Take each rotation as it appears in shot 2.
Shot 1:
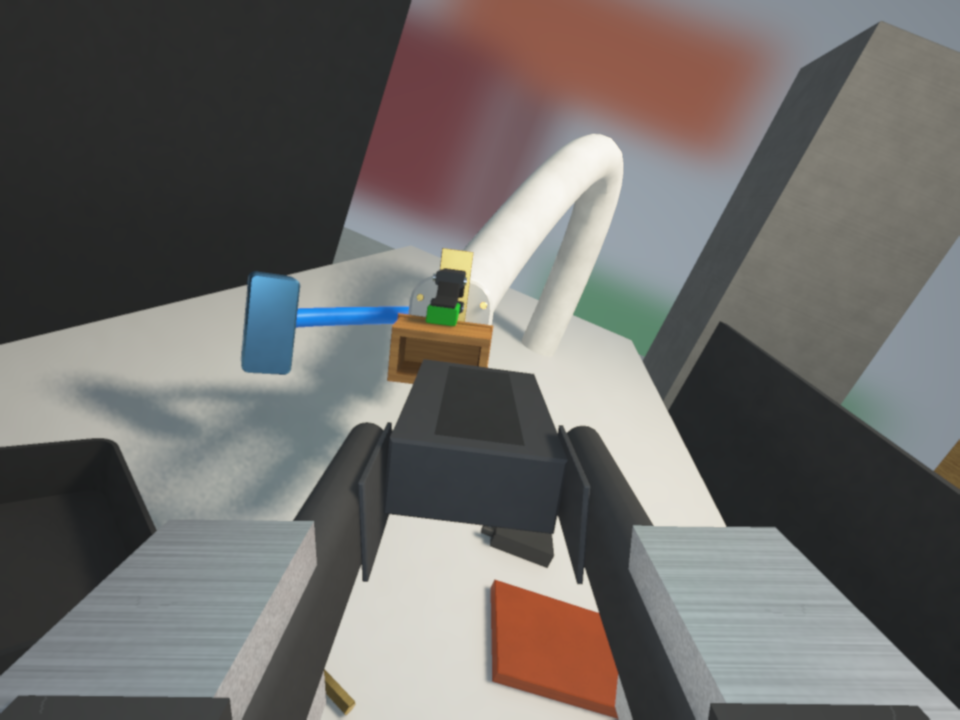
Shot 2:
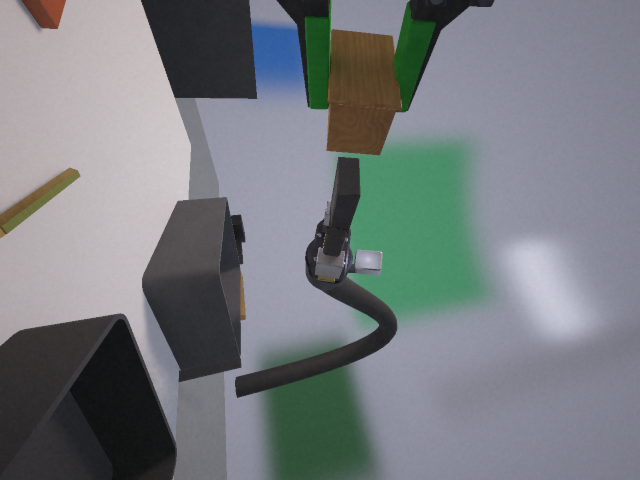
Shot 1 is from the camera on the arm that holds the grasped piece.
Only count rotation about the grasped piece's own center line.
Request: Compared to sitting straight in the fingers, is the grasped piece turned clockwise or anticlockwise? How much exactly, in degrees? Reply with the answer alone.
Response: 6.8 degrees anticlockwise
